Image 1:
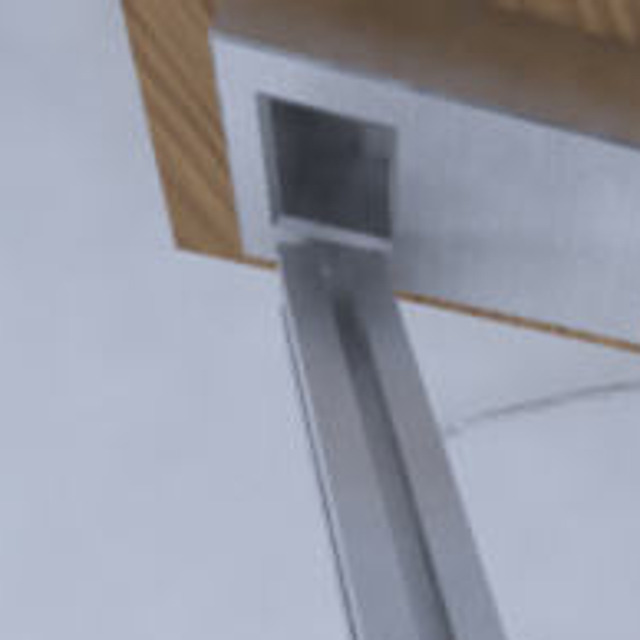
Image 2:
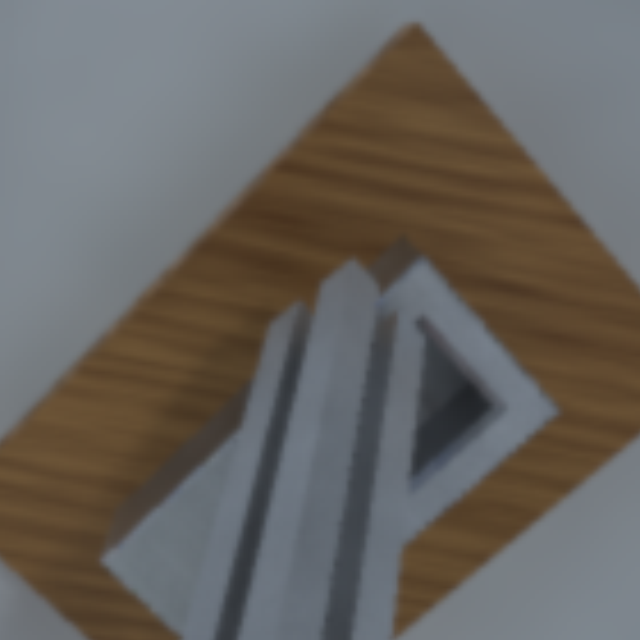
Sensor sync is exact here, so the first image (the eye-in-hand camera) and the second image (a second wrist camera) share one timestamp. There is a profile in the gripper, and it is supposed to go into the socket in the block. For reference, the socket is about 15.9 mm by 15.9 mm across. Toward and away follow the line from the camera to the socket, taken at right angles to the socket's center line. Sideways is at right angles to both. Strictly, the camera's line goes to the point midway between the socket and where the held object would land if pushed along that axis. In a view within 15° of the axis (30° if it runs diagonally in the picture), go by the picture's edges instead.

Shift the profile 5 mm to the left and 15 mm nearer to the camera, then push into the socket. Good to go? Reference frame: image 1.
No. Tilt the profile's tail end 16 degrees to the left and 14 degrees further from the camera, pivoting on its leading end. Then make that move, and push it straight in.
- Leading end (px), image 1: [330, 295]
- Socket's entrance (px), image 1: [331, 179]
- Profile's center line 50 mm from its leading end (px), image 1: [387, 511]
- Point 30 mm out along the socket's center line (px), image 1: [284, 316]
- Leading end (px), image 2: [347, 330]
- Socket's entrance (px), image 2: [416, 407]
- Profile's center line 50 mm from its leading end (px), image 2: [302, 558]
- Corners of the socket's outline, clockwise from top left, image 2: [337, 406], [422, 328], [495, 408], [410, 483]
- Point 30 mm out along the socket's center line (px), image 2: [445, 466]
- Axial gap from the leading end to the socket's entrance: 4 mm
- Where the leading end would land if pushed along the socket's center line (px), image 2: [345, 325]
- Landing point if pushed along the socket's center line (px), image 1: [334, 280]

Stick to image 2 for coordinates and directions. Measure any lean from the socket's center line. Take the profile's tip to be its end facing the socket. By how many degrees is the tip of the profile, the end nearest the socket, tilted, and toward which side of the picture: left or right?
8° to the right

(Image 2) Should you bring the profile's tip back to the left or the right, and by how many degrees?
The left, 8°

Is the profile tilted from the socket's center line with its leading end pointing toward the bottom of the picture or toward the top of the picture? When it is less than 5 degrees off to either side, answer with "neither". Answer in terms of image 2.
Up
